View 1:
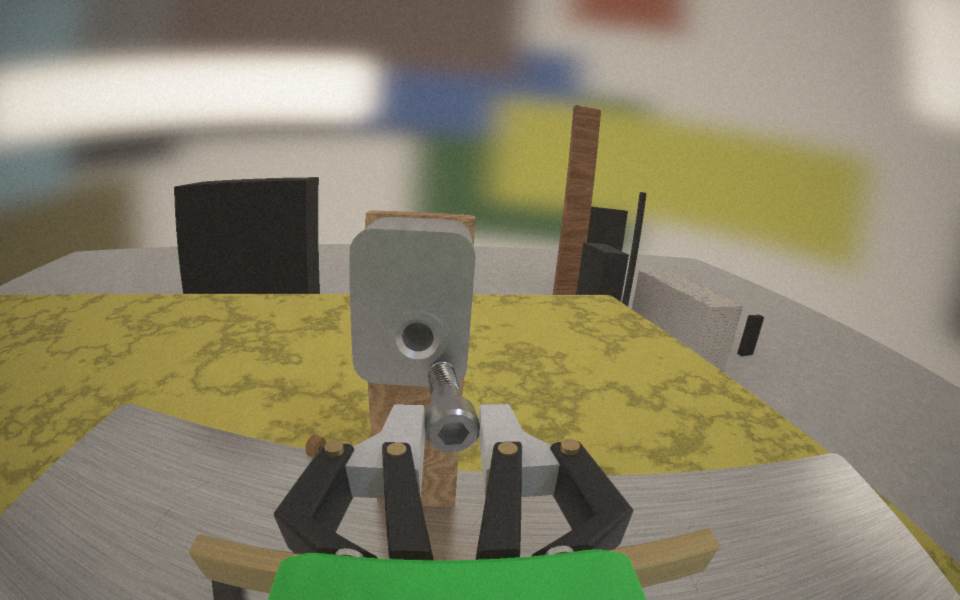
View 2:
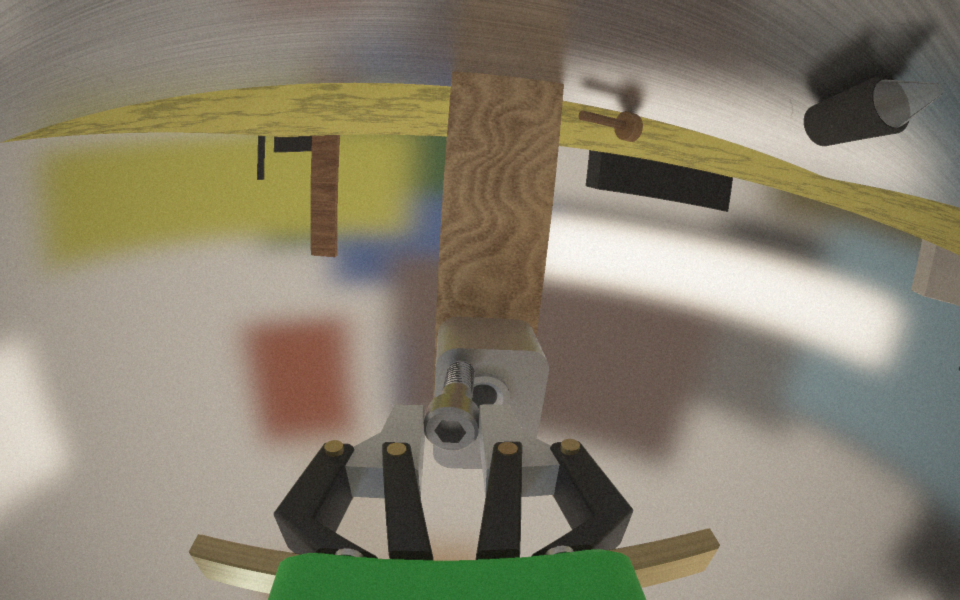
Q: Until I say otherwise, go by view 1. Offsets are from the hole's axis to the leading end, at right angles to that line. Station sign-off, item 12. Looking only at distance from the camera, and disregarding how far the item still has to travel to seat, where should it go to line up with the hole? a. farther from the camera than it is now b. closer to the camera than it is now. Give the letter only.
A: b
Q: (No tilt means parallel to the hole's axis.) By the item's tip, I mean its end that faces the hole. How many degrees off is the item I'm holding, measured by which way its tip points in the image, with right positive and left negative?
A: -6°
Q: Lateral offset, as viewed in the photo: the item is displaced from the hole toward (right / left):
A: Right
